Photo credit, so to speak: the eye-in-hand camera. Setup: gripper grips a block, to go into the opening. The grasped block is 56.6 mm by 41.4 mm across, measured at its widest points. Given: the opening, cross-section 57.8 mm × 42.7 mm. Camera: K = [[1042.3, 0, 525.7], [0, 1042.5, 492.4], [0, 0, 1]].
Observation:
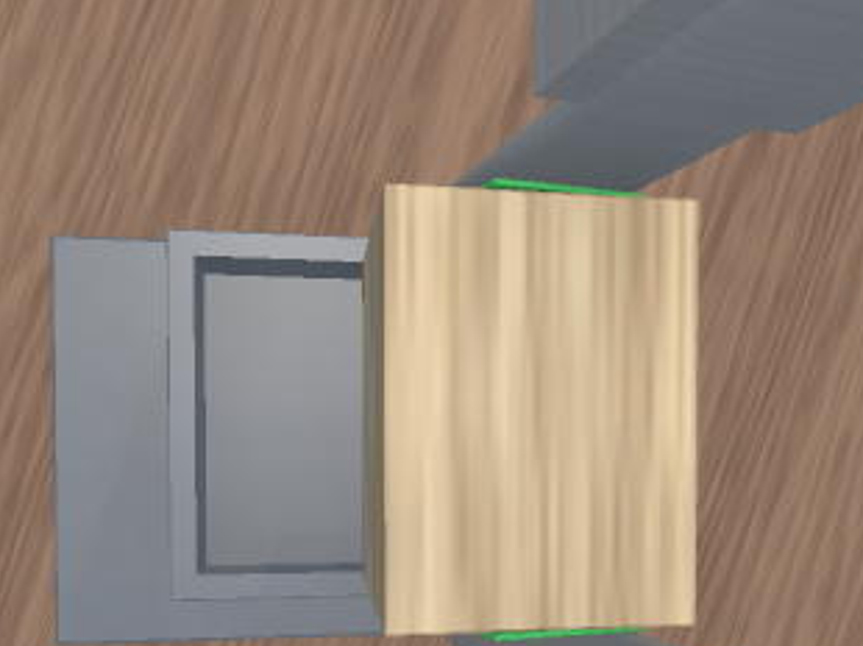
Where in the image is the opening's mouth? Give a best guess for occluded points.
(315, 416)
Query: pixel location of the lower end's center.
(476, 423)
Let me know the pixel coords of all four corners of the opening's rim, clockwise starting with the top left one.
(193, 255), (429, 264), (430, 570), (196, 575)
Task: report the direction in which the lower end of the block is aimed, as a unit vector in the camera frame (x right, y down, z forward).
[-0.20, -0.04, 0.98]
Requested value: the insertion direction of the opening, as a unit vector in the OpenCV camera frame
[-0.20, -0.02, 0.98]
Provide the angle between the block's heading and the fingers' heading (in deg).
11
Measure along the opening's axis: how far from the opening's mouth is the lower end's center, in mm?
Unclear from nearly end-on: roughly 0 to 18 mm. A look from the side would help.
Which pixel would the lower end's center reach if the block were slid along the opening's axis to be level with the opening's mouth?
(470, 424)
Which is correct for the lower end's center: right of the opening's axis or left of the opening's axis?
Right
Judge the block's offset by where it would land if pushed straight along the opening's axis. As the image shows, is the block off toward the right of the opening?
Yes
